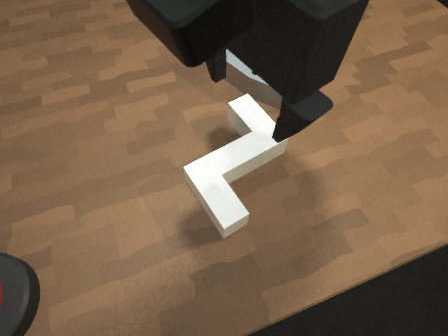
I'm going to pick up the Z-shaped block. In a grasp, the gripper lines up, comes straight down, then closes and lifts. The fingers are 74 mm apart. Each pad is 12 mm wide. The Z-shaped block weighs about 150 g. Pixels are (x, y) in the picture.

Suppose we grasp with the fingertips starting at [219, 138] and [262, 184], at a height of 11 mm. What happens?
It's held firmly, and lifts cleanly.
